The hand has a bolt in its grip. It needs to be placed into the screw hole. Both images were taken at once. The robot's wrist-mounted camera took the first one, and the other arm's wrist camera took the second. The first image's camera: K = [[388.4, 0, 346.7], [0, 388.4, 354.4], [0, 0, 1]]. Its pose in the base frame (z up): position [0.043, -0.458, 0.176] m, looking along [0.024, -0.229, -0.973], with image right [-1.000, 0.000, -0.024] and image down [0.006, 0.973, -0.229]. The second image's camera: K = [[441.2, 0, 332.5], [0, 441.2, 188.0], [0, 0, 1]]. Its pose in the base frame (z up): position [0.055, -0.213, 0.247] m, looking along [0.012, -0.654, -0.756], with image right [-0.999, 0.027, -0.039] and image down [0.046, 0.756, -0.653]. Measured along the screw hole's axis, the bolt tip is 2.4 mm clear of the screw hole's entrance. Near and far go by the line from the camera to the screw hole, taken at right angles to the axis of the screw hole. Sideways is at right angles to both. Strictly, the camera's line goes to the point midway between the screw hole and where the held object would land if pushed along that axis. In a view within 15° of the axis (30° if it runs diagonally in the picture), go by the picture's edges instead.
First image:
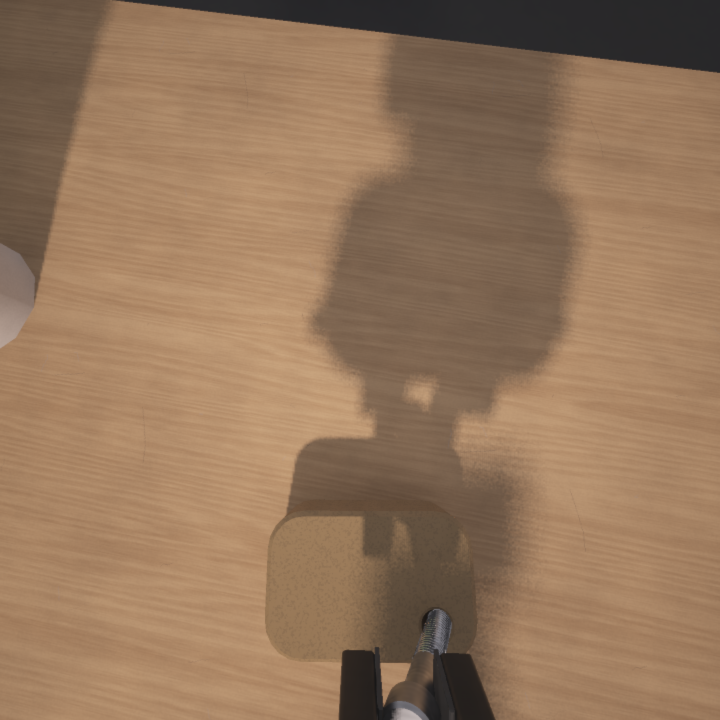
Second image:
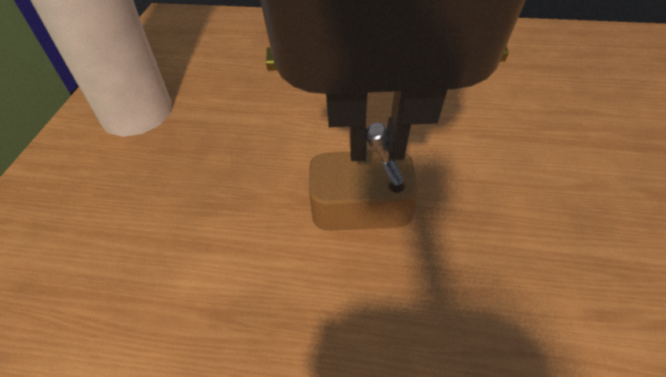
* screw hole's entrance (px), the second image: x=396, y=185
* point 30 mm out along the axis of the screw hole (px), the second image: x=400, y=152
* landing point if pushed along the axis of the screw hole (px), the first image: x=437, y=618
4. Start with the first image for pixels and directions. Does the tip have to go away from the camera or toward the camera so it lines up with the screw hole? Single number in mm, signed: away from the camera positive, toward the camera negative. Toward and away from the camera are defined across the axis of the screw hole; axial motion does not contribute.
1.9
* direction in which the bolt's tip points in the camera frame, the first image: [0.36, 0.15, 0.92]
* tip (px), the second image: x=397, y=180
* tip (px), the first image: x=439, y=621
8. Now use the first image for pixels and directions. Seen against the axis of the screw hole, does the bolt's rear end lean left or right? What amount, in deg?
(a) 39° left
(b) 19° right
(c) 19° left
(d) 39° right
c
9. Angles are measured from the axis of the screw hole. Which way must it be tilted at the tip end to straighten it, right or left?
left
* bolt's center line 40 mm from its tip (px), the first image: x=415, y=706
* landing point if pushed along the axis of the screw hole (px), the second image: x=397, y=183
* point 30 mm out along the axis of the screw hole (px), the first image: x=460, y=680
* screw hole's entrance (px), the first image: x=436, y=626
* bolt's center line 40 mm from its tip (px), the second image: x=379, y=141
